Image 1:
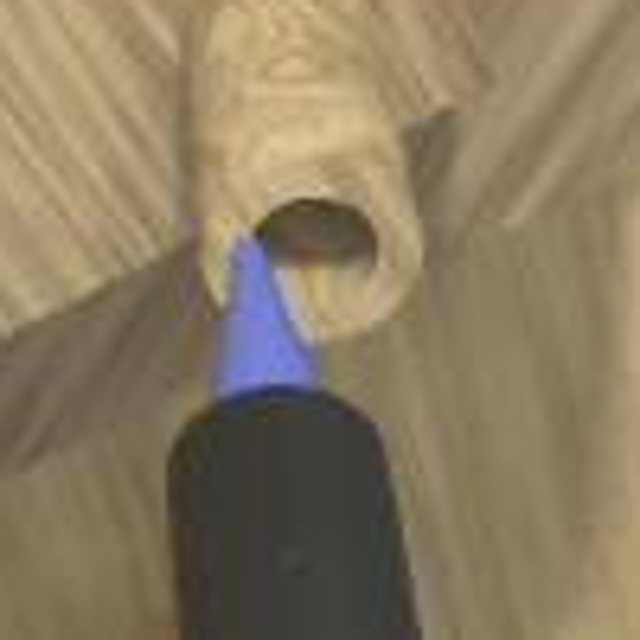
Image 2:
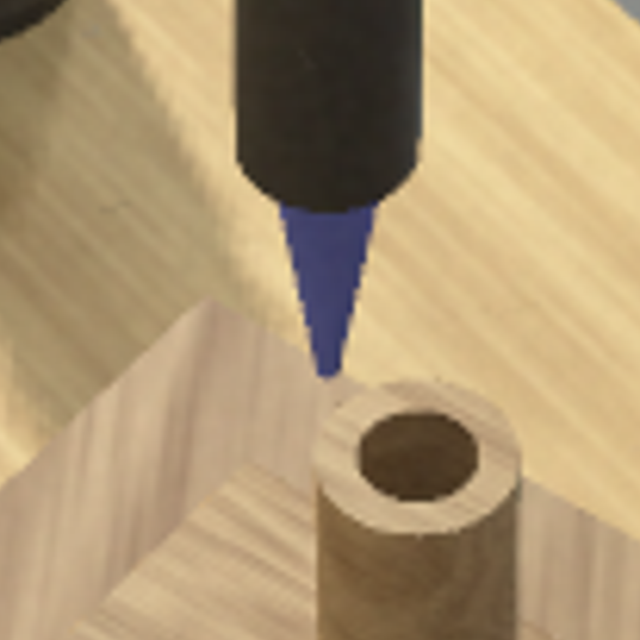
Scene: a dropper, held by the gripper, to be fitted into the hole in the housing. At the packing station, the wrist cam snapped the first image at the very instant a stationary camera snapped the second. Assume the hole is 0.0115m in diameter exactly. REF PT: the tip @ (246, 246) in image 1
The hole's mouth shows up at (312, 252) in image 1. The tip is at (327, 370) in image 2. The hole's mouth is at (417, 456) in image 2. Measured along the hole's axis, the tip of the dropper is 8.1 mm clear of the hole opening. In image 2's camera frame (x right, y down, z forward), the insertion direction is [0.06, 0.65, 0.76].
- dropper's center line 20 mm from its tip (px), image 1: (266, 394)
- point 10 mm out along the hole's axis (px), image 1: (323, 319)
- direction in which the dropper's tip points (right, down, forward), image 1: [0.00, -0.53, 0.85]
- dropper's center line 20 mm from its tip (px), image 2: (327, 219)
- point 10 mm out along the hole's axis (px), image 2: (417, 382)
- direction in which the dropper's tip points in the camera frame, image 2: [0.05, 0.64, 0.76]
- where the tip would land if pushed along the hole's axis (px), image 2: (328, 429)
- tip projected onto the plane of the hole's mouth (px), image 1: (239, 194)
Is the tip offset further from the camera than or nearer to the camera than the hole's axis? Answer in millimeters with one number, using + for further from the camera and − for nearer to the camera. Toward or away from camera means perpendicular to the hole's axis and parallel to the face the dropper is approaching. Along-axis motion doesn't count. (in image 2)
3
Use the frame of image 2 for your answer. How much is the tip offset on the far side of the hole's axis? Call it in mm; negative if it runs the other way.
3
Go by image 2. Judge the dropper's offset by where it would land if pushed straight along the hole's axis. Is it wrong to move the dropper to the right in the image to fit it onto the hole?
No
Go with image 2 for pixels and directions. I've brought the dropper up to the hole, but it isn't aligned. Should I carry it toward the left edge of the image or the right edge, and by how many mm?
The right edge, 8 mm
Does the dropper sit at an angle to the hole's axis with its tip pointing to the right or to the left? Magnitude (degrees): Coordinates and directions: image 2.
1 degree left
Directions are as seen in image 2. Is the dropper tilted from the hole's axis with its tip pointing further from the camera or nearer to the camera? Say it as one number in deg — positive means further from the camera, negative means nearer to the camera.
1
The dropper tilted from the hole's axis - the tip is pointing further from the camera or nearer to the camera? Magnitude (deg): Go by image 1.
1 degree nearer
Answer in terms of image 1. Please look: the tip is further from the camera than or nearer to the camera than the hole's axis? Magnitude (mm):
7 mm nearer
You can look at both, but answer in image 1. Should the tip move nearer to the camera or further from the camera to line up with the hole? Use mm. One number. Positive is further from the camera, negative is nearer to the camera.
7
